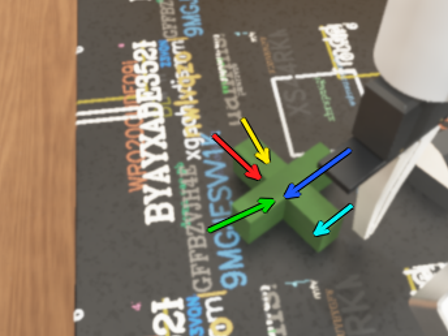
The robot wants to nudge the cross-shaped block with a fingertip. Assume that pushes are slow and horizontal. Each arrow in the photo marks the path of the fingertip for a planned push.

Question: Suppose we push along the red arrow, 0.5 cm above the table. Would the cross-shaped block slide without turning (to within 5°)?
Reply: Yes.
